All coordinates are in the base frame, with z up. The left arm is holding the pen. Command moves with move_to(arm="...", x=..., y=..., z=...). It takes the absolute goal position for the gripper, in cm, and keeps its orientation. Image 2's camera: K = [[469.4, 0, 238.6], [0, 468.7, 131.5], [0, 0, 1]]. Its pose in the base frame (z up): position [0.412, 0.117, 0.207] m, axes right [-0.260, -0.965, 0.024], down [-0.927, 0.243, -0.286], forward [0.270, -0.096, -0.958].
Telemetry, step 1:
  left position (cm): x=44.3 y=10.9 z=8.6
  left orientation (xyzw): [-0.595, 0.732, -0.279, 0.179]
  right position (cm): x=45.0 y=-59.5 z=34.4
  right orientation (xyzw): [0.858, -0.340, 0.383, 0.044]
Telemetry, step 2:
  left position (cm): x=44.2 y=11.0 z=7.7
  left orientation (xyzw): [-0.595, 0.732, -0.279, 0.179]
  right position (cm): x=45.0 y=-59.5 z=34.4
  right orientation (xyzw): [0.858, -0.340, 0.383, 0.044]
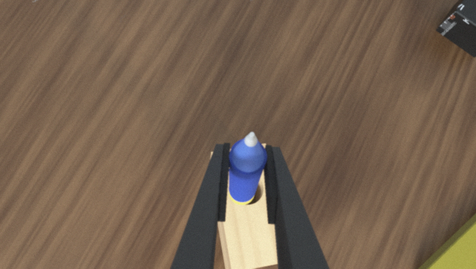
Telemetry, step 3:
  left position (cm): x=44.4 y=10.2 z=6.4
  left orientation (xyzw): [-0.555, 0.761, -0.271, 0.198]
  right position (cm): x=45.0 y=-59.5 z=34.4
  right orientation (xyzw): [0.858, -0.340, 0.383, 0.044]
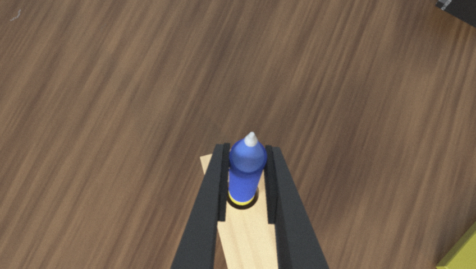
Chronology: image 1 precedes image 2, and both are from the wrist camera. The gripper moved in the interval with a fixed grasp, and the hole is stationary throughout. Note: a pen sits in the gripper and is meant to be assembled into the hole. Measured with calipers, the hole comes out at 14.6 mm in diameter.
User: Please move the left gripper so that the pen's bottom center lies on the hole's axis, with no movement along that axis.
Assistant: move_to(arm="left", x=44.4, y=10.2, z=6.4)
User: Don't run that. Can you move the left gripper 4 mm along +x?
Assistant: move_to(arm="left", x=44.8, y=10.2, z=6.4)
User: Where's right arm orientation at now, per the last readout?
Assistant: [0.858, -0.340, 0.383, 0.044]
